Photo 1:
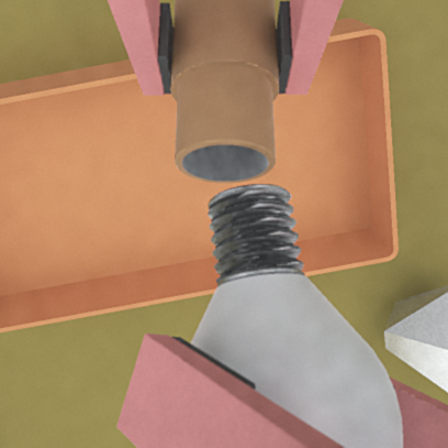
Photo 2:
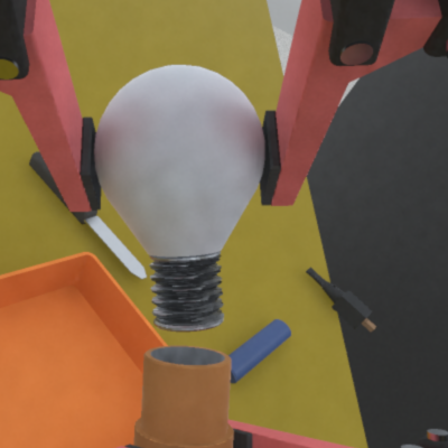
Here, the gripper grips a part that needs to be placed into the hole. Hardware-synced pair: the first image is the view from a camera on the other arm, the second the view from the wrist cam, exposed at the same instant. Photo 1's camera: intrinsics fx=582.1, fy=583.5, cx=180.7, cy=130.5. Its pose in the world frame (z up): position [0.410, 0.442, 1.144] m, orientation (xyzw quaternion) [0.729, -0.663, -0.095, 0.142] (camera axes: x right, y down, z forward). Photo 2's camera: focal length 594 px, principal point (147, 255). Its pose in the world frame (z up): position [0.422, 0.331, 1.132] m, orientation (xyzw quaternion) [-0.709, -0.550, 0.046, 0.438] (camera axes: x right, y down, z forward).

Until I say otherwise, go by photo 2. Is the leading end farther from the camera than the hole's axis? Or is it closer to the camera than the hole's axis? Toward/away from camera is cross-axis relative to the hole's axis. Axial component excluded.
Closer
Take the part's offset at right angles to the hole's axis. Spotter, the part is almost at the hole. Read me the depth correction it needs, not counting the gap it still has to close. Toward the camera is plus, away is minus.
-5.9 mm
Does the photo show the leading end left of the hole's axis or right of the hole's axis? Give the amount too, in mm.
Left, 0.2 mm
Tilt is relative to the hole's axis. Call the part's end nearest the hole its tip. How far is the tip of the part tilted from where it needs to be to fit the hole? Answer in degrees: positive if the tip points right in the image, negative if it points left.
+6°
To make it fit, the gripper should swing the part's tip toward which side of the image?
Left
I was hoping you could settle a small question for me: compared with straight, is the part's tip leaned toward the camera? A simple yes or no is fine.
No
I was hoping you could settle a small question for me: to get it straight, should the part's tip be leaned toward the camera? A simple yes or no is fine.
Yes
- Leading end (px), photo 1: (248, 198)
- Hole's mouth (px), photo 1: (224, 164)
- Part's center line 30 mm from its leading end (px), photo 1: (273, 360)
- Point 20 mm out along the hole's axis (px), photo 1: (225, 257)
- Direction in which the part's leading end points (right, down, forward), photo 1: [-0.09, -0.89, 0.45]
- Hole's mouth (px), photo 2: (187, 355)
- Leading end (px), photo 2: (188, 322)
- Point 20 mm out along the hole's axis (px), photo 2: (191, 274)
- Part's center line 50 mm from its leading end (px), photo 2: (176, 103)
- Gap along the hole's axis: 9.2 mm
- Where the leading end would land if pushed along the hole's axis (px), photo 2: (186, 361)
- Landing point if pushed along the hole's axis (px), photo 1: (247, 156)
